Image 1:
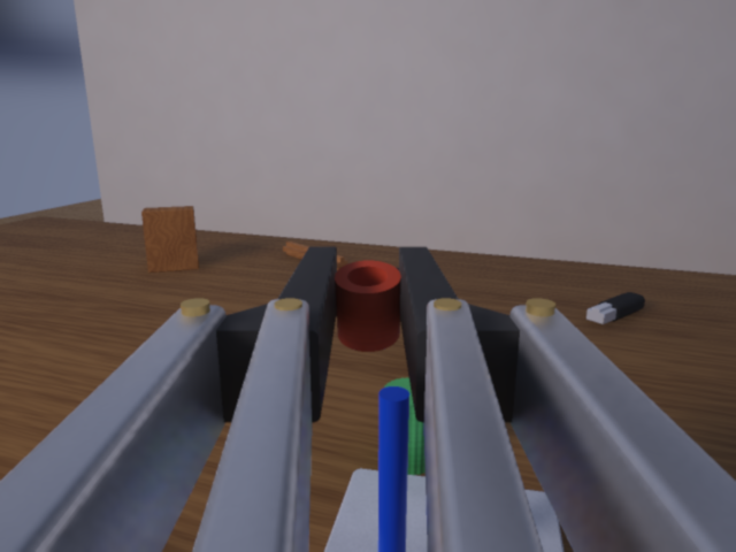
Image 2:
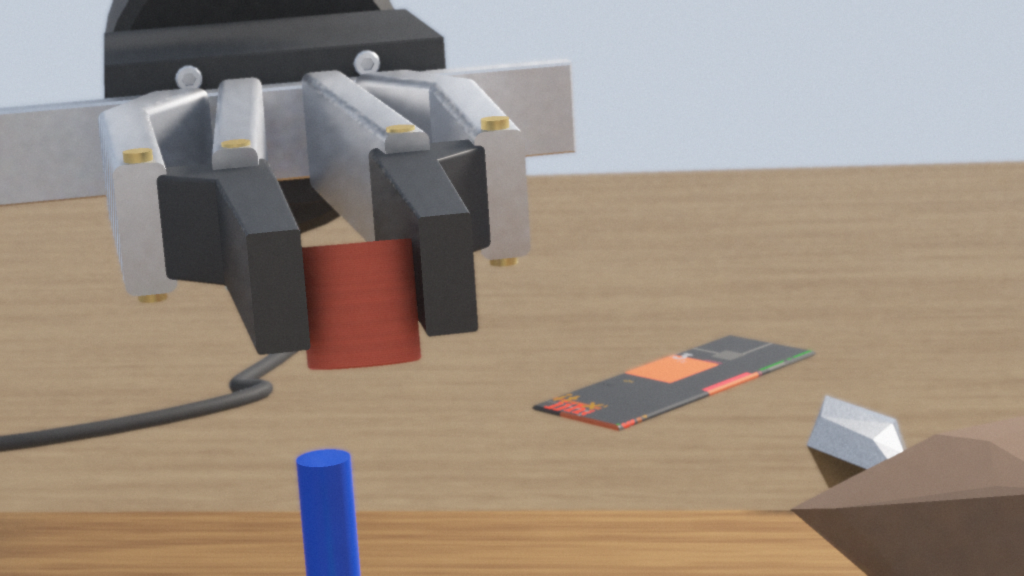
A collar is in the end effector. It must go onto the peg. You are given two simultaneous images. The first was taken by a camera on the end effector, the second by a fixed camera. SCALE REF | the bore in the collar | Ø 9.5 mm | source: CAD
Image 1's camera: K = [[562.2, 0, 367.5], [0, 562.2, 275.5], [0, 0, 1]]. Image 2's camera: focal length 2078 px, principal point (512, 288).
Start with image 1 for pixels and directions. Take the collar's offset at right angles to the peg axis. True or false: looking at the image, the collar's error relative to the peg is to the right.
False
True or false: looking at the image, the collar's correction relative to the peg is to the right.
True
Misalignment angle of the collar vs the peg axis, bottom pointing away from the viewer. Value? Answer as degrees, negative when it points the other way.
13
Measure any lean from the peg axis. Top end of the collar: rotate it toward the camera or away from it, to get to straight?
Away
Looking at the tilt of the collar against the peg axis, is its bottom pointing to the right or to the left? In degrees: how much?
right, 1°
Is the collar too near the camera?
No
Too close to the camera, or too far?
Too far.
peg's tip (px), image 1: (394, 393)
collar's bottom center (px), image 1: (368, 333)
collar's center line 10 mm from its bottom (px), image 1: (368, 300)
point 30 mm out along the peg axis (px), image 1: (396, 279)
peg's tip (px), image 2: (323, 457)
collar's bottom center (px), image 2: (364, 364)
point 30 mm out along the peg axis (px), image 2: (305, 249)
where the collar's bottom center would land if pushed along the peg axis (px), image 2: (372, 462)
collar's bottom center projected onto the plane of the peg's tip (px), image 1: (368, 384)
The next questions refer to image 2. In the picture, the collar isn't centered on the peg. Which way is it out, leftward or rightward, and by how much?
Rightward, 6.8 mm
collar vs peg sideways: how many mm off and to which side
6.8 mm, right
